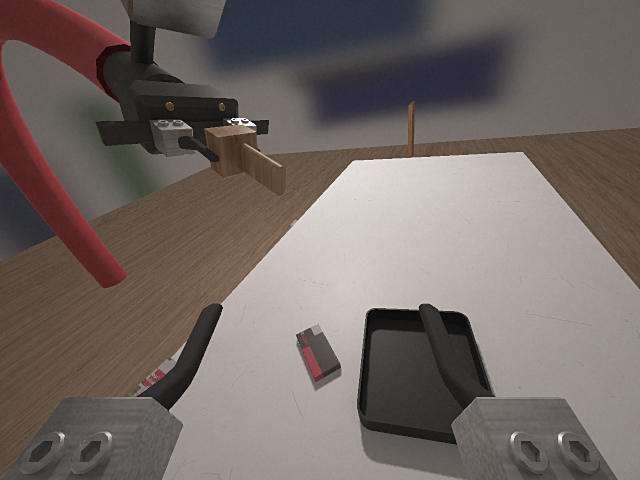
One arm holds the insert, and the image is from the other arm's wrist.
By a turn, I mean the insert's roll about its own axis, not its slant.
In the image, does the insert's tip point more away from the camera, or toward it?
Toward

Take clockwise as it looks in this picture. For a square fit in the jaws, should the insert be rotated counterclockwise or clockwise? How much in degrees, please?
Clockwise, 4 degrees
